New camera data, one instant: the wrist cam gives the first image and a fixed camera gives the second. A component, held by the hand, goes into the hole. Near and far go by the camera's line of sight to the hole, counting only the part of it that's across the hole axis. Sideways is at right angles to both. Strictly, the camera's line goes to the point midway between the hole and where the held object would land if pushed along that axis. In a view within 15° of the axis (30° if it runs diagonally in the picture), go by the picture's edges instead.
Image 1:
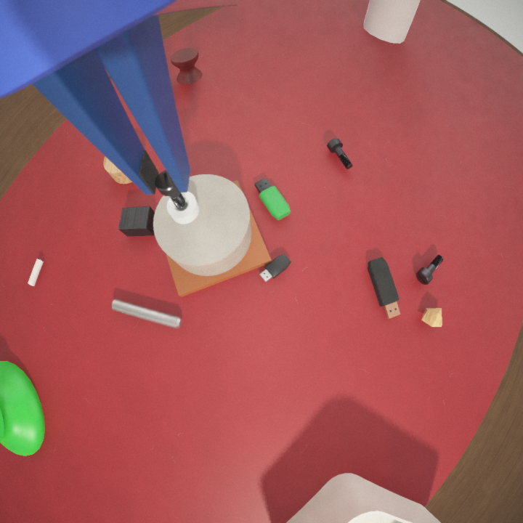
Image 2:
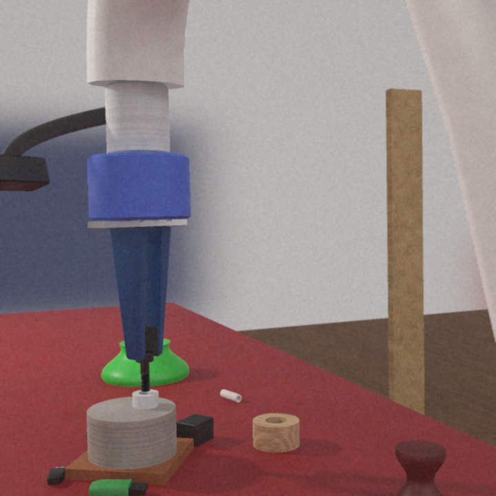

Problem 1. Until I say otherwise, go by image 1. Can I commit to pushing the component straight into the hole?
Yes. It's lined up and straight, so slide it straight in.
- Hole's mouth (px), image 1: (181, 204)
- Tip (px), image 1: (180, 203)
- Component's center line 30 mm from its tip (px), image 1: (167, 181)
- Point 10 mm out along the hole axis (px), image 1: (177, 197)
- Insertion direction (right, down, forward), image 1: [0.00, 0.25, 0.97]
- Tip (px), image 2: (145, 390)
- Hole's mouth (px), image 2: (145, 392)
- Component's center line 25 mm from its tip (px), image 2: (144, 361)
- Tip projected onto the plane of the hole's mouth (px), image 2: (145, 392)
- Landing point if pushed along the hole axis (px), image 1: (180, 204)
